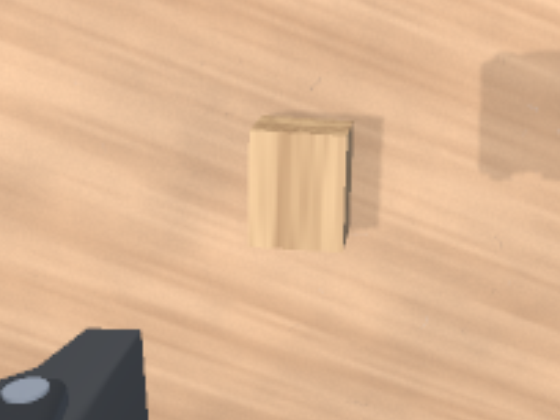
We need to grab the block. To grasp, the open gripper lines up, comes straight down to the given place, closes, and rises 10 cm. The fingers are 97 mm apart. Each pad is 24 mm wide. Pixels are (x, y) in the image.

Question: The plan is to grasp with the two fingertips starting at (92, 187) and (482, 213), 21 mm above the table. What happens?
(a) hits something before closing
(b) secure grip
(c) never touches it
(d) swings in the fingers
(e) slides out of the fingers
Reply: c
